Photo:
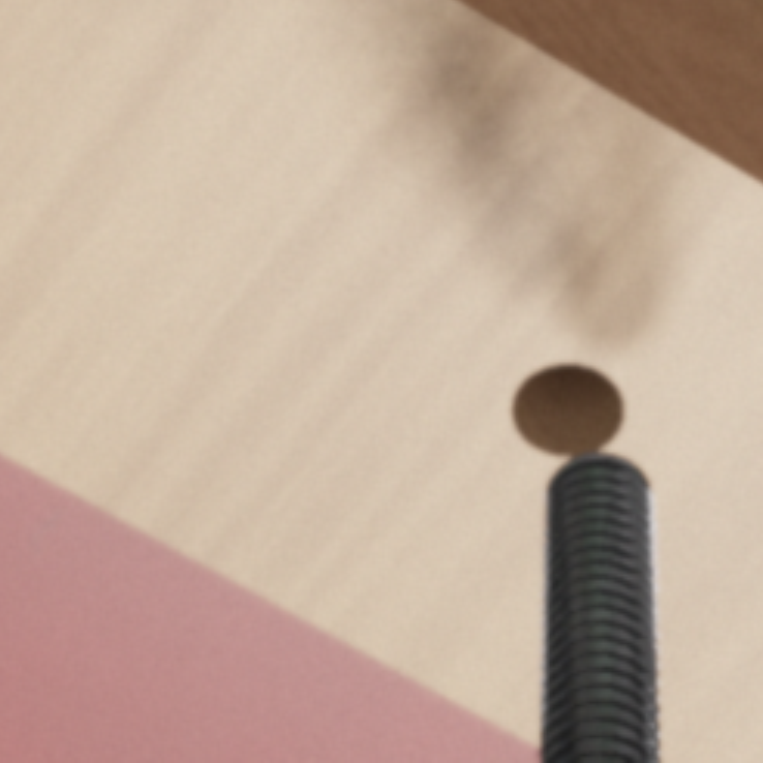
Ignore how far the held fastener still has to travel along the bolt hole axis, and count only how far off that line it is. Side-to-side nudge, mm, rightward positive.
-1.7 mm
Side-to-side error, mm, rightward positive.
1.7 mm
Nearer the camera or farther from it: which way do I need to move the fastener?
Farther from it.
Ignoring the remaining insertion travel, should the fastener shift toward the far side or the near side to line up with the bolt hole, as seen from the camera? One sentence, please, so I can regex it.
It should shift toward the far side.
